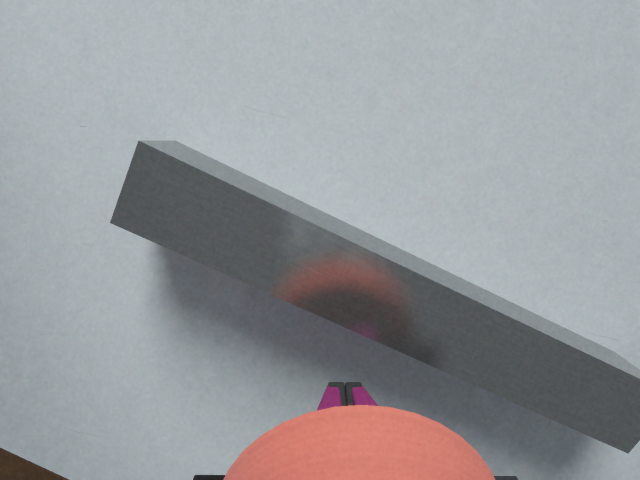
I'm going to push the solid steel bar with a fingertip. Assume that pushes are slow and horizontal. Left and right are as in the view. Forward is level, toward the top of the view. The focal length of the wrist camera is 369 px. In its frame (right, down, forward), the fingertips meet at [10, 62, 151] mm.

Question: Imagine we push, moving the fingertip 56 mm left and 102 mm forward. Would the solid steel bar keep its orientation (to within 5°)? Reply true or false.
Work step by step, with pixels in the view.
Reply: The push goes from [344, 391] to [183, 133].
In the view, it goes mostly up.
The center of mass is at [402, 297].
The push's line passes left of the center of mass.
Pushing up, left of the center of mass, turns it clockwise.
Answer: false
